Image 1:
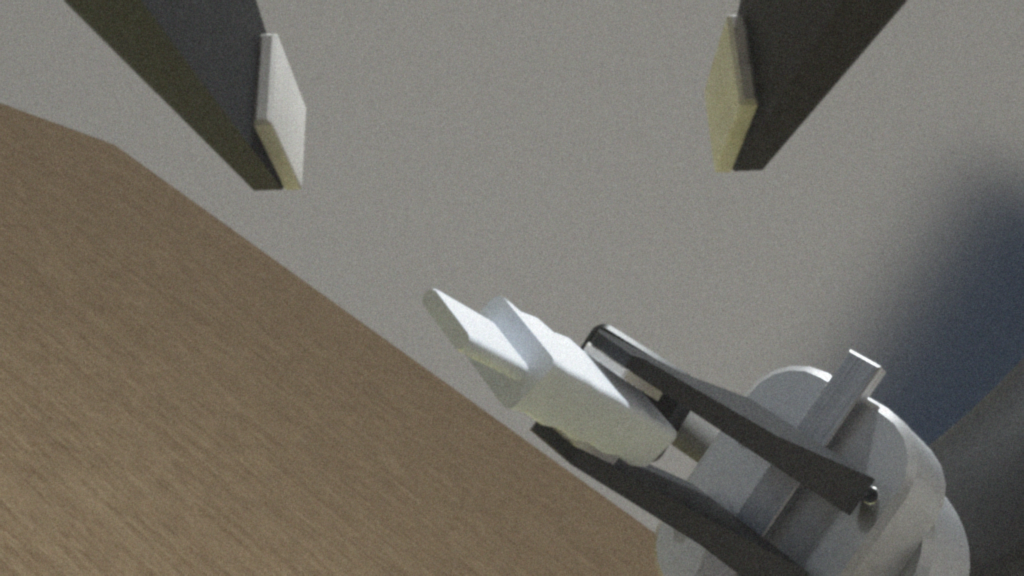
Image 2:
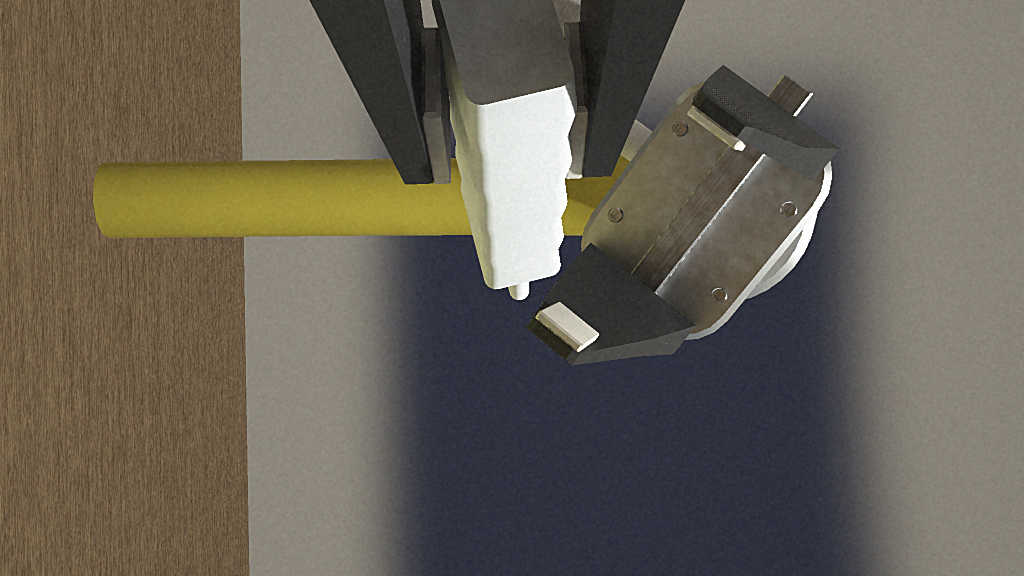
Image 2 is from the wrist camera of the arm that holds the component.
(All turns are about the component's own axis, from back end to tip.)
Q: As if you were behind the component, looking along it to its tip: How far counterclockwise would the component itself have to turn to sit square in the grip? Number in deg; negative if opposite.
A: -12

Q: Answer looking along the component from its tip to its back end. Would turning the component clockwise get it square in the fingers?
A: no

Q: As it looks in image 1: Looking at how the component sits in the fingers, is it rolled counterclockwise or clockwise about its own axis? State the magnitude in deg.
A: 12° clockwise

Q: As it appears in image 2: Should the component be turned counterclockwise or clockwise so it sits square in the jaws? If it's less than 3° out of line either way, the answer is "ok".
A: clockwise

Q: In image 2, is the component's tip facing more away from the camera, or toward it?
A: away
